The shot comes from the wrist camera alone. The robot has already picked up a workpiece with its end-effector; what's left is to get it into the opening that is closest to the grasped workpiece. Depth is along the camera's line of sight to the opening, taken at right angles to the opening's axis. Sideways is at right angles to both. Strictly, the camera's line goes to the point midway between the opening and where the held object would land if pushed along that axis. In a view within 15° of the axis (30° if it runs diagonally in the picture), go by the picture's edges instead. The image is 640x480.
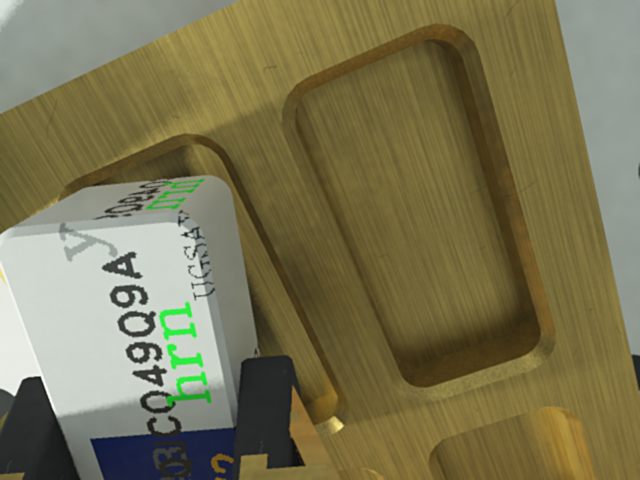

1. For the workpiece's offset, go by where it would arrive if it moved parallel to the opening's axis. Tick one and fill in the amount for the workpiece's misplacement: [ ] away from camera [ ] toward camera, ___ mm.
Away from camera, 2.4 mm
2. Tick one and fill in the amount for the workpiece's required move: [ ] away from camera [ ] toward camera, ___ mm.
Toward camera, 2.4 mm
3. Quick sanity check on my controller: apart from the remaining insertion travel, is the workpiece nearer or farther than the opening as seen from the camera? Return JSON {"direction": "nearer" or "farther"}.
{"direction": "farther"}
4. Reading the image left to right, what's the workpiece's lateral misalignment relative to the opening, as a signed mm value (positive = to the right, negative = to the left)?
-3.1 mm
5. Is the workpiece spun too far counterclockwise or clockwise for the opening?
Clockwise
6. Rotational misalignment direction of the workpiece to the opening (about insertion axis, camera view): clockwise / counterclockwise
clockwise
